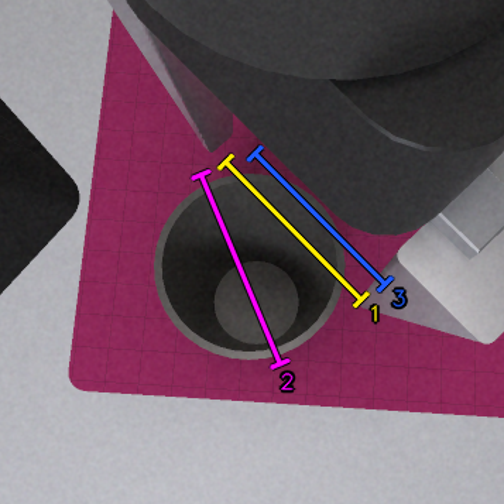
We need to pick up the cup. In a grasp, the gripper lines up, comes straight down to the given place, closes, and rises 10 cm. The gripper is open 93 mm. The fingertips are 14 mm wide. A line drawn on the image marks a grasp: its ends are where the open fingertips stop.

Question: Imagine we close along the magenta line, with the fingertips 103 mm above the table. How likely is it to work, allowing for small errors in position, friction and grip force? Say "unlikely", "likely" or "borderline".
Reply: unlikely
